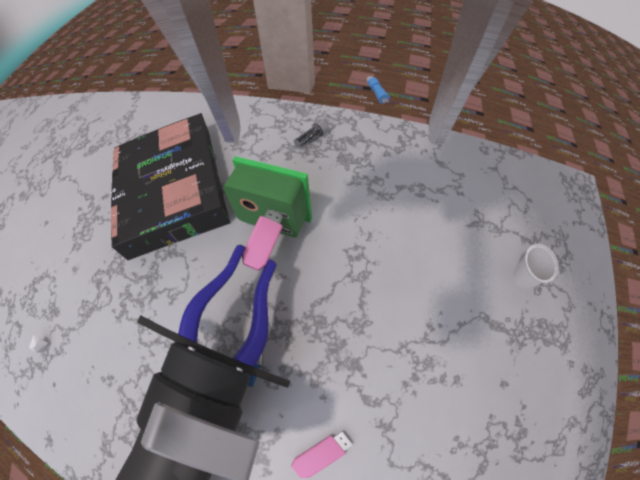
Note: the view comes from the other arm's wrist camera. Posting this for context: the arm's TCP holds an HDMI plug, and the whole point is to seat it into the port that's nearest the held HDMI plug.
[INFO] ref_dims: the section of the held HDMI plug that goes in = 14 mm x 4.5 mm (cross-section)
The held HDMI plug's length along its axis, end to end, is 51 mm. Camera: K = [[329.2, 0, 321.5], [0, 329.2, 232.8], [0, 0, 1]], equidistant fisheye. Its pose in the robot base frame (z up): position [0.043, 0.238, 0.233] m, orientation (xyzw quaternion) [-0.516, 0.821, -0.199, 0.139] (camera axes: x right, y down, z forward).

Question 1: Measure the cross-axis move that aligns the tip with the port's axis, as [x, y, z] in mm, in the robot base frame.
[-1.7, -1.8, -3.8]
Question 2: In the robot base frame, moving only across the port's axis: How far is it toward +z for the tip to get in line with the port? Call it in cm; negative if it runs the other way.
-0.38
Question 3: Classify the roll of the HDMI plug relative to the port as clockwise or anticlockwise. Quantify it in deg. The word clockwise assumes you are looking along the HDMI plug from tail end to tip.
Unclear from this view: somewhere between 44° clockwise and 15° clockwise. I'd look again from closer, or from another side.
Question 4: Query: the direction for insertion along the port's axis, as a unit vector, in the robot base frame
[0.71, -0.70, 0.00]
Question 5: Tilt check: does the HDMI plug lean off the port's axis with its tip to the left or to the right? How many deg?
1° left
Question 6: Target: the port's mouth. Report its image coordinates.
(279, 213)
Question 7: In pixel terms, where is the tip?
(275, 213)
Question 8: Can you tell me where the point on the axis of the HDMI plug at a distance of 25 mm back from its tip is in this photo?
(263, 238)
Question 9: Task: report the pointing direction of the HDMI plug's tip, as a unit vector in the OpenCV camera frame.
[0.32, -0.84, 0.44]
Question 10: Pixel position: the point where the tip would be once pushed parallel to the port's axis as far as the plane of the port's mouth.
(276, 210)
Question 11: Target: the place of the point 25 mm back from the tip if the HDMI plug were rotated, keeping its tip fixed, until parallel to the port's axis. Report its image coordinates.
(263, 238)
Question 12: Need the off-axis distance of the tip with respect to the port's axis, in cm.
0.46
